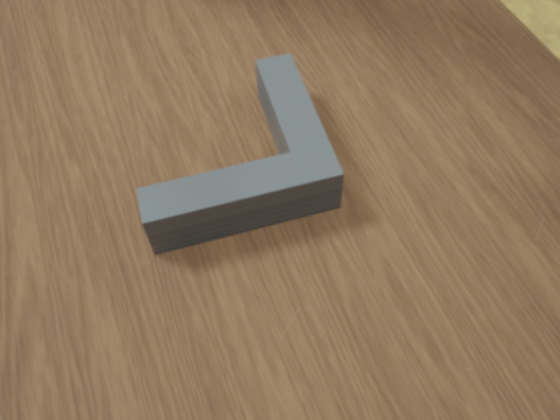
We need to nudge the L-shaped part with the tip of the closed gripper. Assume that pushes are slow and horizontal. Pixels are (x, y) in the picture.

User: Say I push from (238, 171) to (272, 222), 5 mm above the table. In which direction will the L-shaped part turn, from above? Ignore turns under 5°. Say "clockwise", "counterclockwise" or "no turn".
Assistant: counterclockwise
